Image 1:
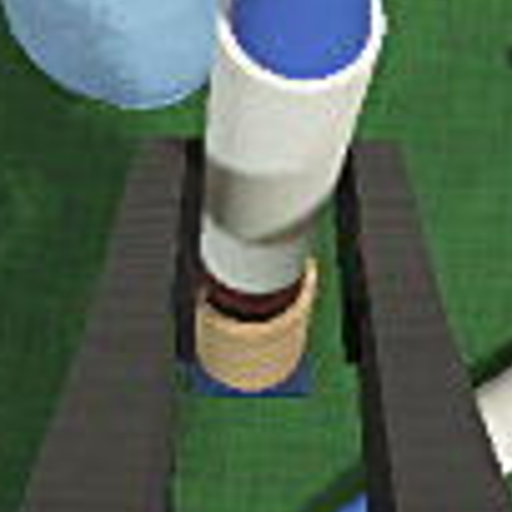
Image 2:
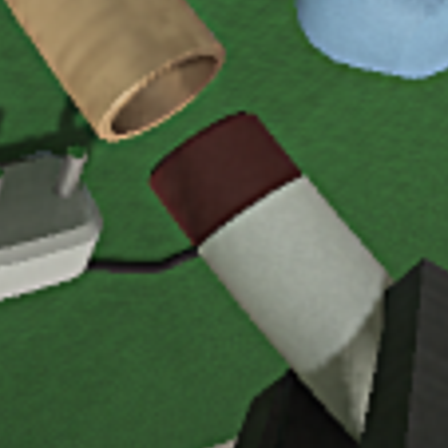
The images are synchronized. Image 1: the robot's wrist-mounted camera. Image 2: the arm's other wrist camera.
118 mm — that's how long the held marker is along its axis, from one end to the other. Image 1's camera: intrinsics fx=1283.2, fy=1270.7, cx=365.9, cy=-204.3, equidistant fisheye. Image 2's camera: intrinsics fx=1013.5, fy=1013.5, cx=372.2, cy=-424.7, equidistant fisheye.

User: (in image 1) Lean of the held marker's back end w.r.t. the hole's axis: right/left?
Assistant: Right
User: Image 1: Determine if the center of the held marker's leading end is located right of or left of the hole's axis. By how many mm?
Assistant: 0 mm
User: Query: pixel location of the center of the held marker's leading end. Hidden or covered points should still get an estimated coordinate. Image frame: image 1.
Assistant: (251, 263)
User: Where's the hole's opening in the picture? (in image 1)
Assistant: (250, 273)
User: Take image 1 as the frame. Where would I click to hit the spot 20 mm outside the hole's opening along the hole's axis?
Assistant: (251, 234)
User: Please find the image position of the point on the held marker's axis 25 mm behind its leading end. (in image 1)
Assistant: (262, 207)
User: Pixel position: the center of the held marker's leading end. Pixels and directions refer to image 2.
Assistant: (198, 144)
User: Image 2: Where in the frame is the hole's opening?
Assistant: (164, 95)
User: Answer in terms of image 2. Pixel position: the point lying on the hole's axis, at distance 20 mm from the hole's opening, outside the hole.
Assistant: (257, 209)
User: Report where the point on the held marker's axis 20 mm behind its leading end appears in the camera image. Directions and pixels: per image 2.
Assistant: (292, 263)
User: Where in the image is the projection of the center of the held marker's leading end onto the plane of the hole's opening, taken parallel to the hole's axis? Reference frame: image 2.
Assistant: (160, 96)
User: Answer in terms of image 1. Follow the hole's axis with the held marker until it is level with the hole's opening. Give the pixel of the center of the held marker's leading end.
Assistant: (251, 279)
